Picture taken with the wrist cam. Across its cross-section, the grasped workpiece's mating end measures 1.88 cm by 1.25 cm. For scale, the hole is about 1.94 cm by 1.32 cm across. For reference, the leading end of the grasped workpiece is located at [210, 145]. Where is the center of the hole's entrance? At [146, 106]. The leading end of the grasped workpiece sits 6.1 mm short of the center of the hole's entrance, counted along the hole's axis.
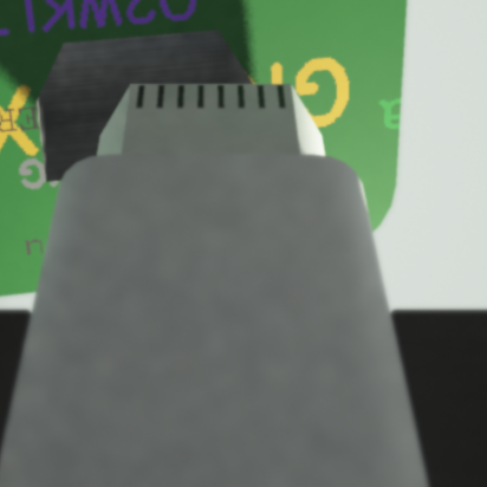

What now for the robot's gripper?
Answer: Swing the grasped workpiece's back end 11 degrees to the right and 6 degrees nearer to the camera, pivoting on its tip. Shift the grasped workpiece 4.3 mm to the left and 2.7 mm nearer to the camera. Then slide it straight in.
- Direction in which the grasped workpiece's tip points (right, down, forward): [0.00, -0.58, 0.81]
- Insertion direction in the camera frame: [-0.16, -0.44, 0.88]
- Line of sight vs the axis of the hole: 23 degrees
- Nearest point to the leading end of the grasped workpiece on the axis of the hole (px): [153, 133]
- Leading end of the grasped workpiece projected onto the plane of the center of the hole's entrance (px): [200, 118]
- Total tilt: 13 degrees
